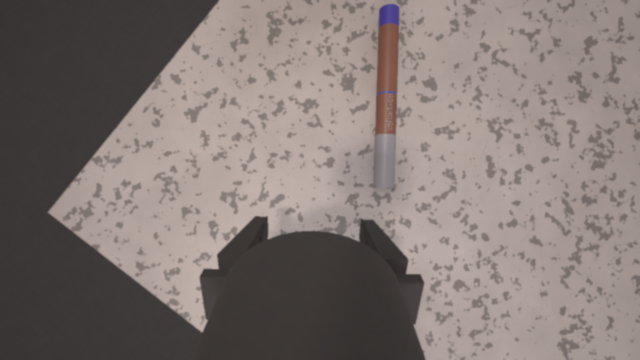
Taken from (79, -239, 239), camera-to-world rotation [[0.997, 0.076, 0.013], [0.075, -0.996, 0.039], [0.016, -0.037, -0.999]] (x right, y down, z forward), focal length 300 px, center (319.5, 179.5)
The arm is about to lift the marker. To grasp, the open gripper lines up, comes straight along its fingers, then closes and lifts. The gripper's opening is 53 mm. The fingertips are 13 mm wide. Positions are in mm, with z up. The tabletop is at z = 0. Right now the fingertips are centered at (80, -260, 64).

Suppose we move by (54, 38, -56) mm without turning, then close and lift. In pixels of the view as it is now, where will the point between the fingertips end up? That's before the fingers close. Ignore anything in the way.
(387, 173)

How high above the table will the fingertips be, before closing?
8 mm

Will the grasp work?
Yes.
